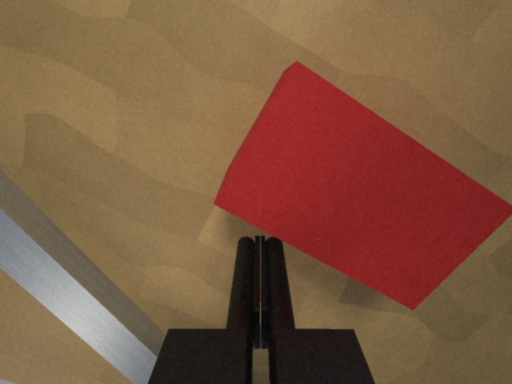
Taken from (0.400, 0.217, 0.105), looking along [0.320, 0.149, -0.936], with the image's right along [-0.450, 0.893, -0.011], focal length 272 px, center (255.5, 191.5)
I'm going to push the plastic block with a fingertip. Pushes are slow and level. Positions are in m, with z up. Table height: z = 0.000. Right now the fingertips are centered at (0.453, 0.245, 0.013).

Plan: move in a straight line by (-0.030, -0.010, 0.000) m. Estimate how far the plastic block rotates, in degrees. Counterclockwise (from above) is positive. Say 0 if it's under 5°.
-25
